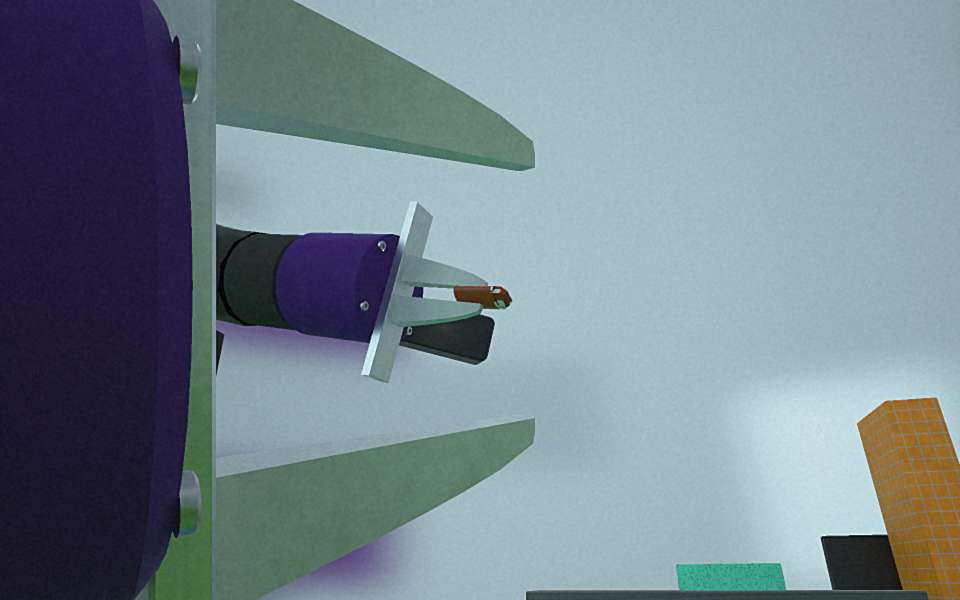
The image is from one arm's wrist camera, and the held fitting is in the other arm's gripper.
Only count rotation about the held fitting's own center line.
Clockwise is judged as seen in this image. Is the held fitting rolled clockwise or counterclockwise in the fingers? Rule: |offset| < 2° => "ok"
clockwise
